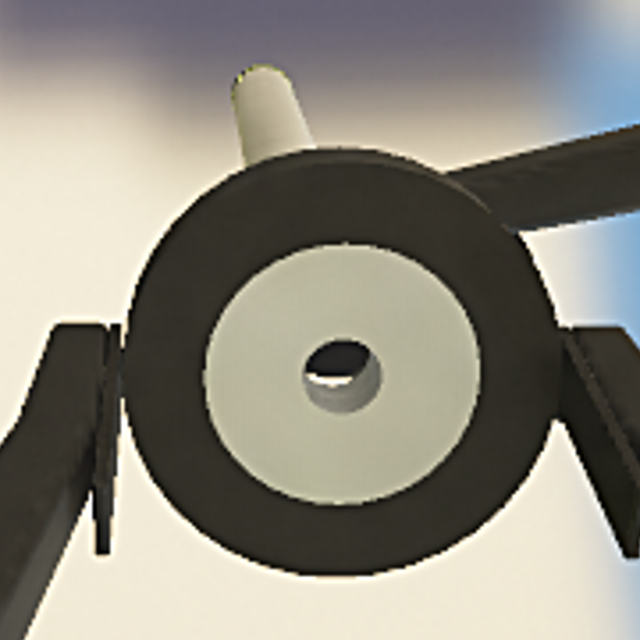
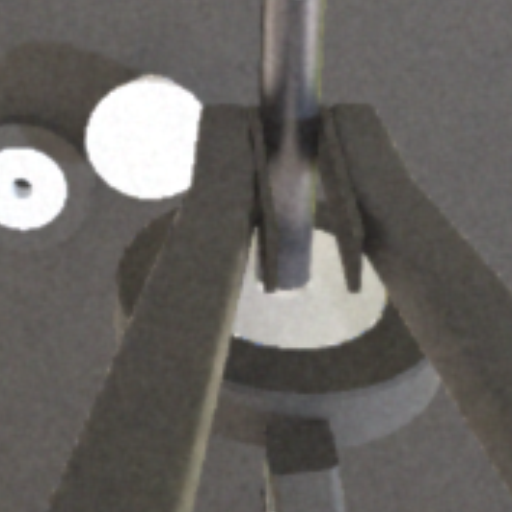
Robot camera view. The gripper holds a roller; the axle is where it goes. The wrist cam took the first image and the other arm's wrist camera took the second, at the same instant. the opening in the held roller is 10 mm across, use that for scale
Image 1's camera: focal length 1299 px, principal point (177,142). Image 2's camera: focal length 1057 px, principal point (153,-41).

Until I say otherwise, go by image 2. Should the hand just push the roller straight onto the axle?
No. Swing the roller's rear end 2.6 degrees right, pivoting on its leading end. Then guide it straight on.
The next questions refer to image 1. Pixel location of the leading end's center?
(332,349)
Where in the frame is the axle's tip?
(332,346)
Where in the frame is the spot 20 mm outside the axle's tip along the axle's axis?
(351,413)
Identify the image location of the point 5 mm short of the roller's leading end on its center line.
(337,363)
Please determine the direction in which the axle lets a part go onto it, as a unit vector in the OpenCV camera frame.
[0.00, -0.25, 0.97]
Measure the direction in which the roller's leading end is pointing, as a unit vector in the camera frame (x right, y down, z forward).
[-0.01, -0.20, 0.98]
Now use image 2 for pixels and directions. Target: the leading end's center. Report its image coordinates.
(281,278)
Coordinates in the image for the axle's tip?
(282,272)
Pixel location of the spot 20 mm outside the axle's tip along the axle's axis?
(278,368)
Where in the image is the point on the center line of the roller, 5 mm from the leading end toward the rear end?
(279,303)
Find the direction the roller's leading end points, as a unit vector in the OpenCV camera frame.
[0.04, -0.94, -0.33]
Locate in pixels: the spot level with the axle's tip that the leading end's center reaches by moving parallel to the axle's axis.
(281,271)
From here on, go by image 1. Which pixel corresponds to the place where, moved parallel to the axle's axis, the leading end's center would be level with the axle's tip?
(331,345)
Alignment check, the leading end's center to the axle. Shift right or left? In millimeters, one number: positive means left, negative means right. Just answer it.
-0.1
